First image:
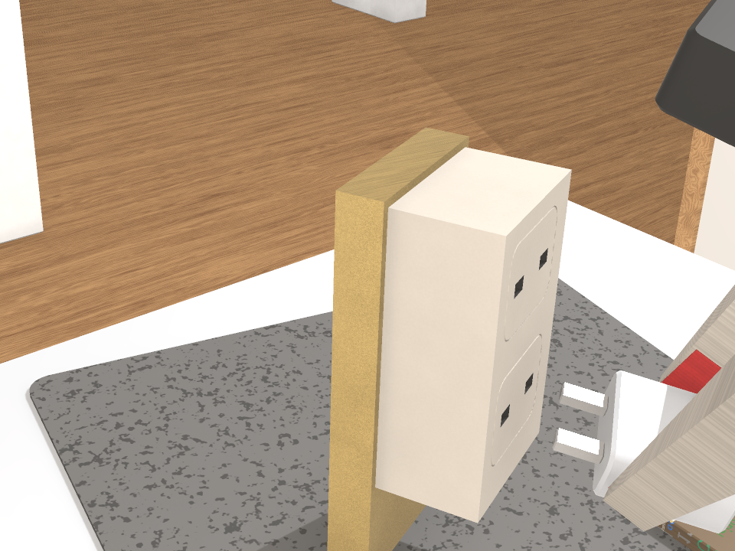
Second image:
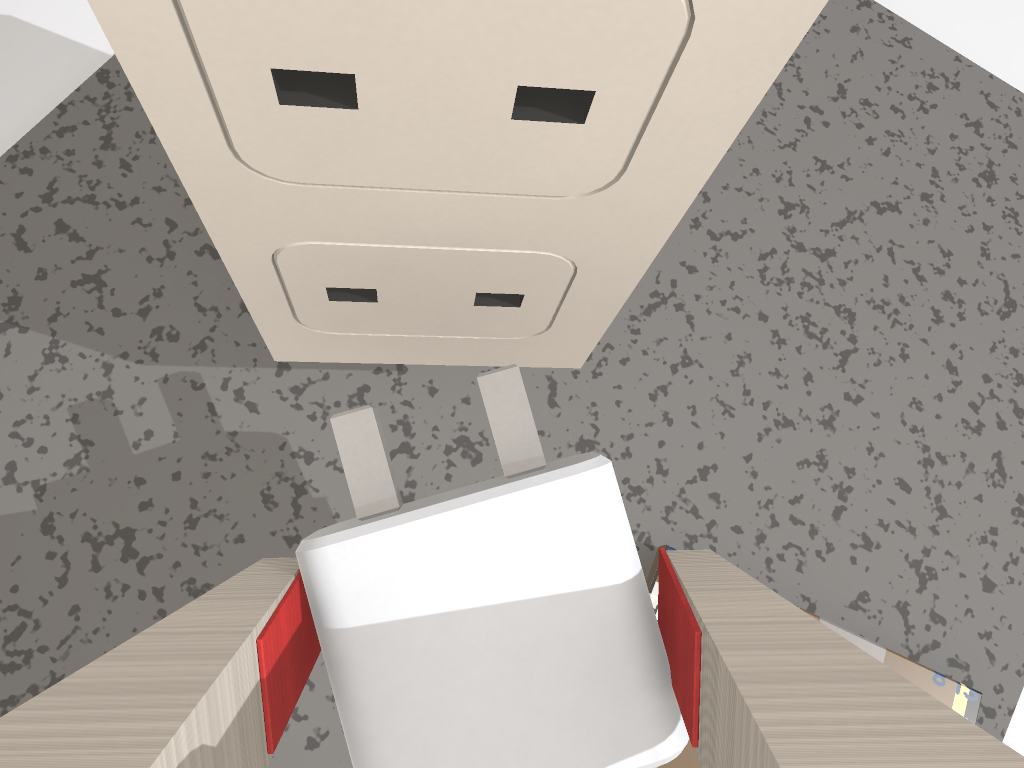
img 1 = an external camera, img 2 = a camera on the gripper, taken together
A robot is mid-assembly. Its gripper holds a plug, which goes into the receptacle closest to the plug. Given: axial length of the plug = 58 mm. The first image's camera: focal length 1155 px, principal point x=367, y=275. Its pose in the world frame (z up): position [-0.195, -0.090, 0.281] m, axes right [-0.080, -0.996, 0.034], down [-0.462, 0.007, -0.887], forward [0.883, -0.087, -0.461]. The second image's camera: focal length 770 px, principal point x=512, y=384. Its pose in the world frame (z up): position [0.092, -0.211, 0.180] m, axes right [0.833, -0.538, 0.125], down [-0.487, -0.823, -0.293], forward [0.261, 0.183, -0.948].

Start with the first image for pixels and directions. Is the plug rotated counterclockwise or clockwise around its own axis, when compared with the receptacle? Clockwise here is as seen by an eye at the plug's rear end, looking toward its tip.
counterclockwise
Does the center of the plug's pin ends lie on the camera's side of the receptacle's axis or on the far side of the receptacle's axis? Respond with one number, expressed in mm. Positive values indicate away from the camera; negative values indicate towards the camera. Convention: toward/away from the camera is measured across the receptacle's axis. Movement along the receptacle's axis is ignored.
0.8
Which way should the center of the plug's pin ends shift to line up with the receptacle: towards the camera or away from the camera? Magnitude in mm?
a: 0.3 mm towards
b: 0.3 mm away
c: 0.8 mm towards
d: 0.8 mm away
c
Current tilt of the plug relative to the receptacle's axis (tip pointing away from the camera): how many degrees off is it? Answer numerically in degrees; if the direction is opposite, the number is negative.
-21
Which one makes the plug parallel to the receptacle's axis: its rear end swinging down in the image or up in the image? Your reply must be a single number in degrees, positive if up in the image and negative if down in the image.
1
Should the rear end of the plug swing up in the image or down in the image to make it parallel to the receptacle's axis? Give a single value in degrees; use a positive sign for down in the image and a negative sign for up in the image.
-1
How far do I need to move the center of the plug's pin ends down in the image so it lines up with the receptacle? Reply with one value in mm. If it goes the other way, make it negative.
-1.1
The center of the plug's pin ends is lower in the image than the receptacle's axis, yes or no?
yes
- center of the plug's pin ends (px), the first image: x=557, y=414
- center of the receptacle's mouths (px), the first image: x=517, y=399
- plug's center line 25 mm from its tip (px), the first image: x=632, y=438
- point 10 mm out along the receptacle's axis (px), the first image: x=546, y=407
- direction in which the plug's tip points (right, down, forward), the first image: [-0.95, -0.30, 0.04]
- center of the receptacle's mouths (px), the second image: x=426, y=297
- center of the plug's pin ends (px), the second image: x=424, y=389
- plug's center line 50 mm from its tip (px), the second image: x=517, y=721
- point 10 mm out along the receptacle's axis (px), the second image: x=425, y=360
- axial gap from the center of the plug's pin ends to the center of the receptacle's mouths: 14.1 mm
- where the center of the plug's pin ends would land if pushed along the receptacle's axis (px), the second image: x=426, y=301
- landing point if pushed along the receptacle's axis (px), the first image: x=516, y=402
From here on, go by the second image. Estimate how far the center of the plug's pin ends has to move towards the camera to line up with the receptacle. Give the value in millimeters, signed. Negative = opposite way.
1.4
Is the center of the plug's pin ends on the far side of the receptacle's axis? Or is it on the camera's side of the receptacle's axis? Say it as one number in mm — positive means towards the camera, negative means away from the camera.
-1.4
